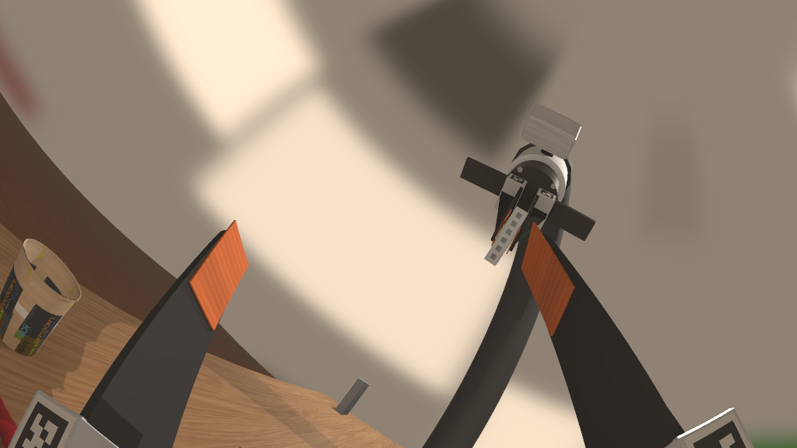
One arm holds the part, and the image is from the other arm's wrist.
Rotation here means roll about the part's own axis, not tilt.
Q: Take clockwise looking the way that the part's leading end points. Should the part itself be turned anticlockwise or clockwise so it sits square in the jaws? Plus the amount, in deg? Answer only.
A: clockwise, 5°

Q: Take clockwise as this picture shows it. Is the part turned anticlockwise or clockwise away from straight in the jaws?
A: clockwise

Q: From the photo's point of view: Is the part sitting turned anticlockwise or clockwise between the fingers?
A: clockwise
